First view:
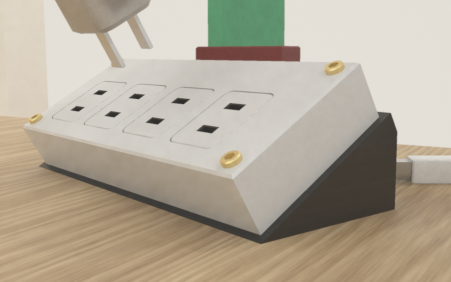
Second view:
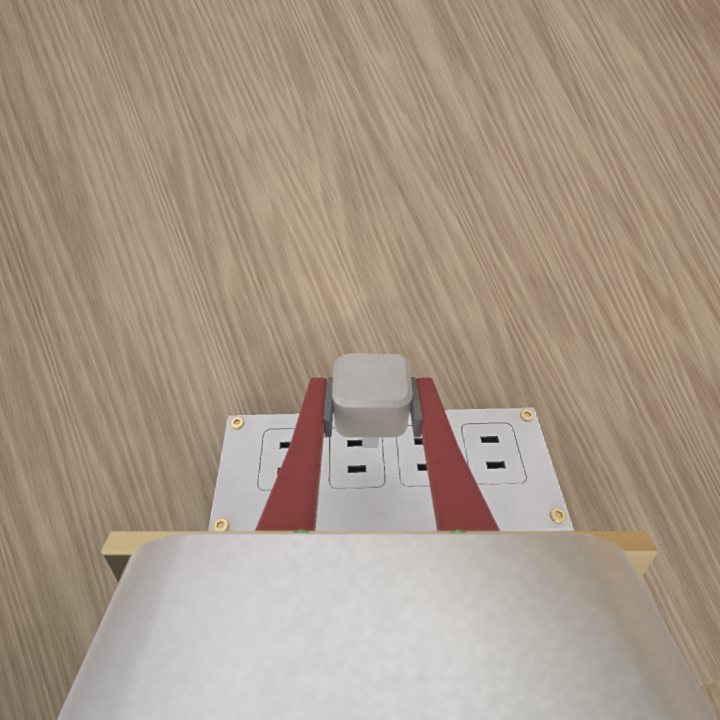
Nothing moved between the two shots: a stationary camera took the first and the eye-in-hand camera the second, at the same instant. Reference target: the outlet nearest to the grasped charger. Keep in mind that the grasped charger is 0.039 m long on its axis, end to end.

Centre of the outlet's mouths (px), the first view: (167, 110)
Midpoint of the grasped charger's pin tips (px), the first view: (134, 57)
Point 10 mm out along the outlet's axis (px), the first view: (155, 87)
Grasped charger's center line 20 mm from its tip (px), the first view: (106, 6)
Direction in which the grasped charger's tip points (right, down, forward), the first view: [0.40, 0.81, 0.43]
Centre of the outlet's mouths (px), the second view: (356, 455)
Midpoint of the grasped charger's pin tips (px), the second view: (369, 433)
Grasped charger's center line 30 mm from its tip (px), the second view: (371, 390)
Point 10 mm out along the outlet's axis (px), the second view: (356, 445)
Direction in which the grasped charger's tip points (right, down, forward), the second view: [0.00, 0.62, 0.78]
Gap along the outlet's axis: 21.3 mm
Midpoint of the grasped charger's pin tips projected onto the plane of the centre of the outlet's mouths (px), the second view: (368, 457)
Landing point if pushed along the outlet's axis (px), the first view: (161, 108)

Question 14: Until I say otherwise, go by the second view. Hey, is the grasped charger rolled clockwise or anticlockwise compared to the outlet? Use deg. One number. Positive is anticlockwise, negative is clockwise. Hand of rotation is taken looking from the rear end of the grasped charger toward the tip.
-2

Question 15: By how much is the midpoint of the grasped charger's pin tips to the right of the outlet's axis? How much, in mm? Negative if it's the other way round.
5.6

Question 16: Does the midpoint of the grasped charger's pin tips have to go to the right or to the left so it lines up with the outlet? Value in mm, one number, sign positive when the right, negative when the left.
-5.6

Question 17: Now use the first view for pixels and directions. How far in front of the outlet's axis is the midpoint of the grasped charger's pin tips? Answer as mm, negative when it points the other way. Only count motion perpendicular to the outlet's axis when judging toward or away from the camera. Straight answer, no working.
-5.3

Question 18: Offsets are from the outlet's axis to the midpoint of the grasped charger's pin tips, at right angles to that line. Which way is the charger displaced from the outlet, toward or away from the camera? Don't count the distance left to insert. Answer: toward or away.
away
